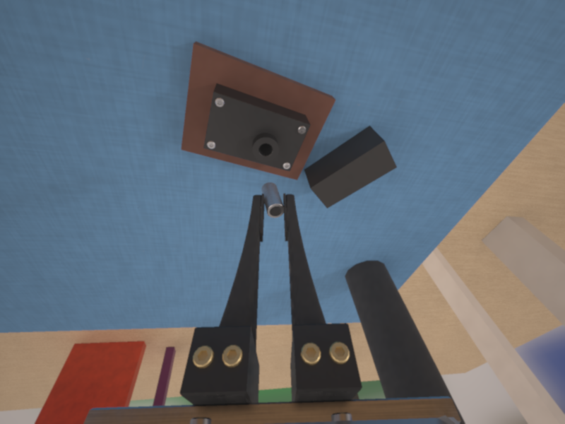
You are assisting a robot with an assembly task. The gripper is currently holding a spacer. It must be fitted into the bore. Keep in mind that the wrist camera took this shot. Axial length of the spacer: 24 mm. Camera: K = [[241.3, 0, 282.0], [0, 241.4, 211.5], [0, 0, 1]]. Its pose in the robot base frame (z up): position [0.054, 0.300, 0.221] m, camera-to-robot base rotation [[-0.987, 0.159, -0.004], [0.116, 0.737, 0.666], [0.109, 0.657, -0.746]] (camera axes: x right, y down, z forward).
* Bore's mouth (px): [265, 150]
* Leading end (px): [269, 189]
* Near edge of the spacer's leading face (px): [268, 182]
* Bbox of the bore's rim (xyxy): [259, 143, 272, 156]
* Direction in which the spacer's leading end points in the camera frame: [-0.21, -0.62, 0.76]
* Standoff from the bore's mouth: 4.92 cm
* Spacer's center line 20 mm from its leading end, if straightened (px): [271, 208]
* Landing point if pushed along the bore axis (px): [265, 153]
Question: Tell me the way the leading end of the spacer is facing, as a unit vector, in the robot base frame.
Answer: [0.10, 0.02, -0.99]
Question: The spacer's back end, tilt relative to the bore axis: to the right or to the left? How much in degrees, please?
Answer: Right, 6°
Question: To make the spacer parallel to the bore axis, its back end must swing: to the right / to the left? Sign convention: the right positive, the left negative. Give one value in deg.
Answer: -6
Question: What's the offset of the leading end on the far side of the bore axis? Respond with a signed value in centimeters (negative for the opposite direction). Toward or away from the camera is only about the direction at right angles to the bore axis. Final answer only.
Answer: 0.28
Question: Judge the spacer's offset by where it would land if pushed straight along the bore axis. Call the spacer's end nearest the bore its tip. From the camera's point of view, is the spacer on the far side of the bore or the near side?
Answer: The far side
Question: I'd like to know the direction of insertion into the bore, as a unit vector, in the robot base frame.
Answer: [0.00, 0.00, -1.00]
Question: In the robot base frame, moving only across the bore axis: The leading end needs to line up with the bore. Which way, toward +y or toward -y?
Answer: -y
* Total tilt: 6°
